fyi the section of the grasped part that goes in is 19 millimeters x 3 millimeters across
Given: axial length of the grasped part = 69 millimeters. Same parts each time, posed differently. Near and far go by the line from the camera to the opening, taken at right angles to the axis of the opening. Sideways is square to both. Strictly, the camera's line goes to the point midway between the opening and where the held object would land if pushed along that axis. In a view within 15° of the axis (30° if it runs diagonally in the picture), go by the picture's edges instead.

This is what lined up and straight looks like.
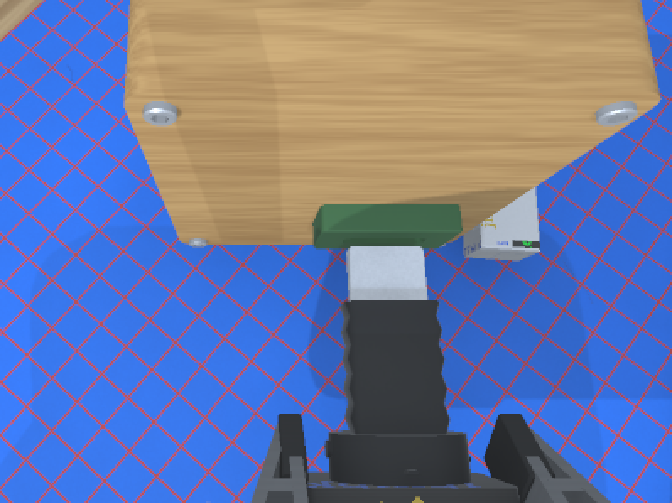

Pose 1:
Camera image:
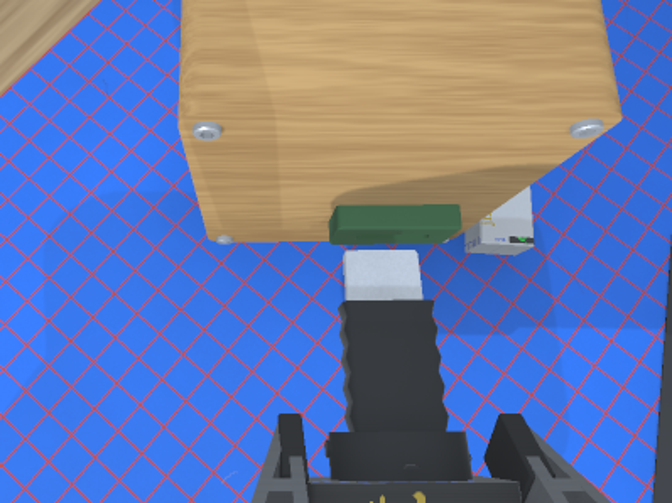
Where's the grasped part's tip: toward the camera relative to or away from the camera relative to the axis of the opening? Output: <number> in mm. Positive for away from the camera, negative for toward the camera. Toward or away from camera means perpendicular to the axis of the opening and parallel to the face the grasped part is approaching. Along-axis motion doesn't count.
-14.3
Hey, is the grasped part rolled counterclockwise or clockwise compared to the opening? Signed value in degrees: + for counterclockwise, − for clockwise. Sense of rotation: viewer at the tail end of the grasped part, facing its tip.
-1
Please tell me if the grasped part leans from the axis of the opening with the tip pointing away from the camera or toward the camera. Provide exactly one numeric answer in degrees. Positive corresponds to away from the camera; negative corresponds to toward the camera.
5
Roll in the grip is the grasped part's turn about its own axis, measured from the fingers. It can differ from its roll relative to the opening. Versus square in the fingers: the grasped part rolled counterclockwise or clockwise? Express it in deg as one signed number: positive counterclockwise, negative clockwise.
0
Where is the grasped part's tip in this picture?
(379, 251)

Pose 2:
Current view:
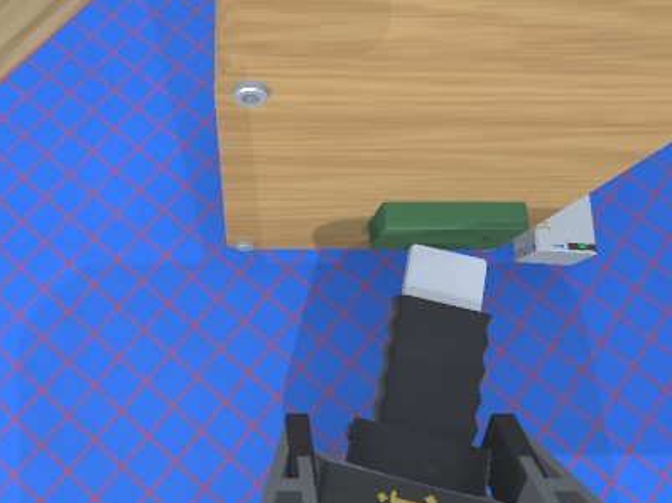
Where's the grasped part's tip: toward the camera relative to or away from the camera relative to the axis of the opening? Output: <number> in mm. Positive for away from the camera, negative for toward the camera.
4.2
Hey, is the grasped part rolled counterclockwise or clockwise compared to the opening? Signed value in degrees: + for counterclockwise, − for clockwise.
0
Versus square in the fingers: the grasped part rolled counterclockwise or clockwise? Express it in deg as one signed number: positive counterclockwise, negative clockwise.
0
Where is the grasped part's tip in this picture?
(448, 253)

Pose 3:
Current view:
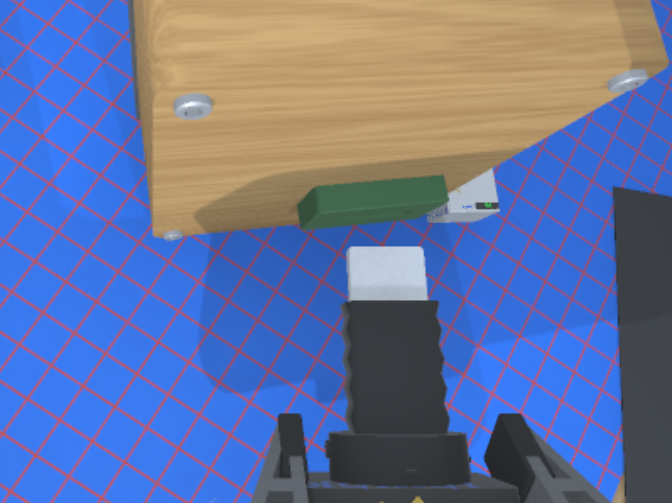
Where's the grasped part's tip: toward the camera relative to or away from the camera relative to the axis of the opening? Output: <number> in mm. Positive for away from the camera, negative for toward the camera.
1.4
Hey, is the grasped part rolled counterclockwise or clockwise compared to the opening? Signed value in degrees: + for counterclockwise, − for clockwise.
9
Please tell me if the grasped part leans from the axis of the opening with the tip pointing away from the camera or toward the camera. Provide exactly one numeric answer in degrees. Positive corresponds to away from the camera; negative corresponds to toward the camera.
5
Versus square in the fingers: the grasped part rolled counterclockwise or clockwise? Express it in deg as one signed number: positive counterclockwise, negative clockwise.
0
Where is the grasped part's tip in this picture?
(384, 248)
